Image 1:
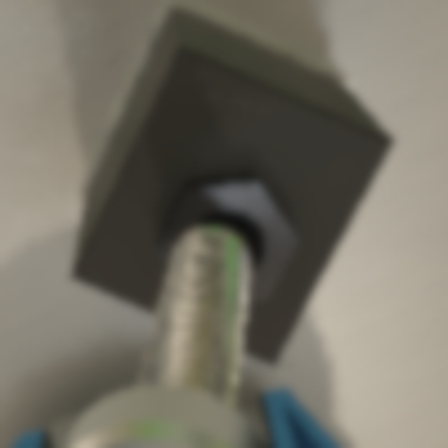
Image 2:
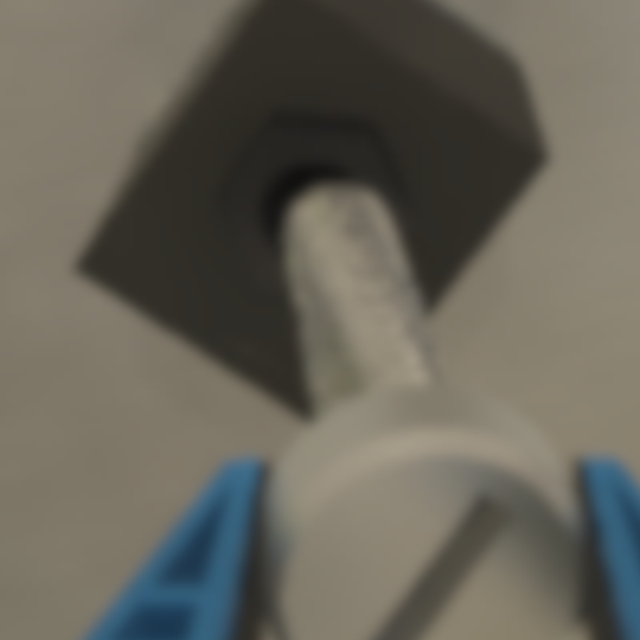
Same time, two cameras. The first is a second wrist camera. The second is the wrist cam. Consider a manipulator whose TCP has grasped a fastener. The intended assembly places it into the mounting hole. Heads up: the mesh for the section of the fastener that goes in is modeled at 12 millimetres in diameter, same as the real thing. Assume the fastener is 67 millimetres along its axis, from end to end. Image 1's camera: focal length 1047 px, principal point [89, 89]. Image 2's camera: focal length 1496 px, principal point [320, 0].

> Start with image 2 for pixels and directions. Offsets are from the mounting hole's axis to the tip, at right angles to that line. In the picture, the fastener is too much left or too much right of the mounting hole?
Too much right

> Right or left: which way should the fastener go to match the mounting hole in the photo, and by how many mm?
Left, 3.0 mm

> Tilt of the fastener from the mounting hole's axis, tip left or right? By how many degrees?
left, 8°

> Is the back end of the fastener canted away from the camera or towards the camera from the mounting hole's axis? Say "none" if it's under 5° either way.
none
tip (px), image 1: [211, 260]
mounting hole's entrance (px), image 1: [227, 245]
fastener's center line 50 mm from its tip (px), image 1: [177, 435]
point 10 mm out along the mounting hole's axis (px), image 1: [232, 268]
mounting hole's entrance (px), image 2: [313, 214]
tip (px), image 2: [337, 233]
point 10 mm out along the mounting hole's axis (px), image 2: [308, 246]
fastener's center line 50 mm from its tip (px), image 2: [398, 463]
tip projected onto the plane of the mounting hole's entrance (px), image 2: [339, 215]
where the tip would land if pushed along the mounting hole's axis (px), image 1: [209, 248]
